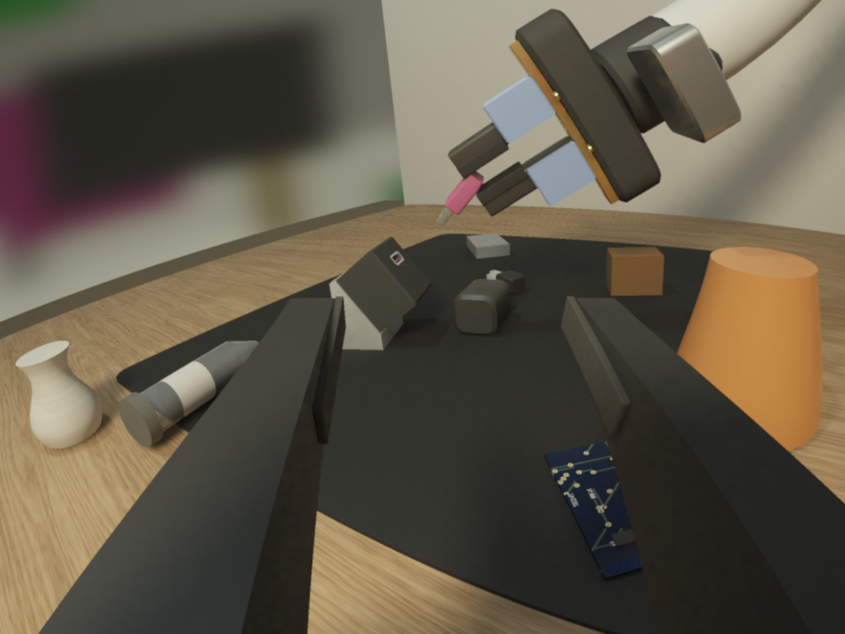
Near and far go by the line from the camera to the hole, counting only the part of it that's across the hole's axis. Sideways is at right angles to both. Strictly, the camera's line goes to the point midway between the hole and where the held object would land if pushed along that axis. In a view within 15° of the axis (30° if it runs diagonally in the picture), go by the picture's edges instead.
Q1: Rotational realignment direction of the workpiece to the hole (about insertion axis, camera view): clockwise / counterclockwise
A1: clockwise
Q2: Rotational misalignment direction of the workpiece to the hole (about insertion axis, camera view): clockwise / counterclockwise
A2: counterclockwise
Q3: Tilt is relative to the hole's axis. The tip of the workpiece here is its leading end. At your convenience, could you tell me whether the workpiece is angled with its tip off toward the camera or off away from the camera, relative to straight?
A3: Away
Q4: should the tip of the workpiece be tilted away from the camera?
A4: no
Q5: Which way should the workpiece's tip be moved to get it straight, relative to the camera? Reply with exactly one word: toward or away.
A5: toward
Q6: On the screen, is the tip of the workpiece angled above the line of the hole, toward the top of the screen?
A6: No
